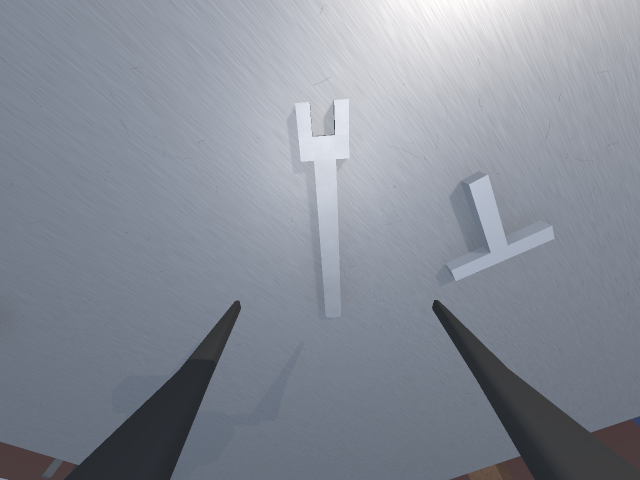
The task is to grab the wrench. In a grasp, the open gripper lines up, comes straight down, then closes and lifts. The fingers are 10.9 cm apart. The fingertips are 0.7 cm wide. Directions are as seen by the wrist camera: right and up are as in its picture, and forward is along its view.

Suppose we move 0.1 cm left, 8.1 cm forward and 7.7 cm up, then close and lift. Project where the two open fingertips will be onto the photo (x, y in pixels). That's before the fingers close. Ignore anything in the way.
[269, 195] and [388, 195]

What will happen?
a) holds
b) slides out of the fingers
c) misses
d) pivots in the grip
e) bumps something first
a

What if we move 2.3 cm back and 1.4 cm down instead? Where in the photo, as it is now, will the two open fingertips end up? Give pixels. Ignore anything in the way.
[223, 347] and [457, 347]

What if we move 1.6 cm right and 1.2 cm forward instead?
[273, 299] and [450, 298]

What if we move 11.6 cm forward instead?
[277, 274] and [379, 273]

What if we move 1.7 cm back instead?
[228, 314] and [449, 313]
